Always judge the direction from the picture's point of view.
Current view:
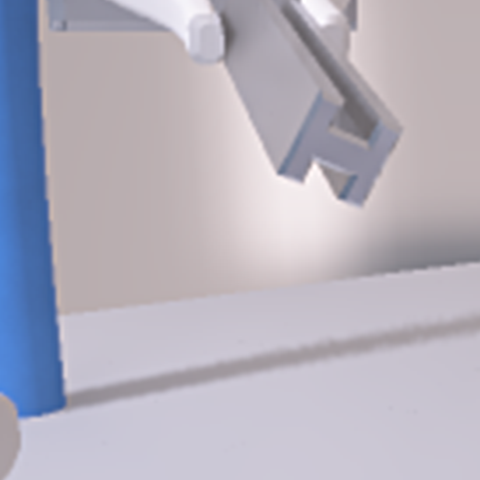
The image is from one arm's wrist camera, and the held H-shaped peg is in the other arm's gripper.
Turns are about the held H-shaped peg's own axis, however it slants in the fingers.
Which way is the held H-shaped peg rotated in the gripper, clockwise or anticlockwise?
clockwise
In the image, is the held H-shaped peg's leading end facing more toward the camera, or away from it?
toward
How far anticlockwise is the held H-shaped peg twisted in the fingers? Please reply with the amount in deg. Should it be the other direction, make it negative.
-26
